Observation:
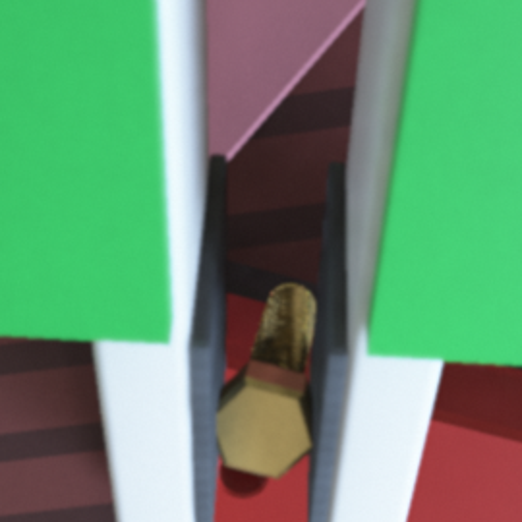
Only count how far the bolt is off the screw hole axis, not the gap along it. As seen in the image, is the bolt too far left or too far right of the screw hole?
Too far right

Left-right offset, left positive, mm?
-4.1 mm

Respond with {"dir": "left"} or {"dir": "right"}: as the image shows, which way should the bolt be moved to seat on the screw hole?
{"dir": "left"}

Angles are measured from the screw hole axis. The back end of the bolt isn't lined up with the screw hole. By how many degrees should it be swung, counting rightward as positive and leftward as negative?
+3°

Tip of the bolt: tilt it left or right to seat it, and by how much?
Left by 3°

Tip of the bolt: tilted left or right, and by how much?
Right by 3°

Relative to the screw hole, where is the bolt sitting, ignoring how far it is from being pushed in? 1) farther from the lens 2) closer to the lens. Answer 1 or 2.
2
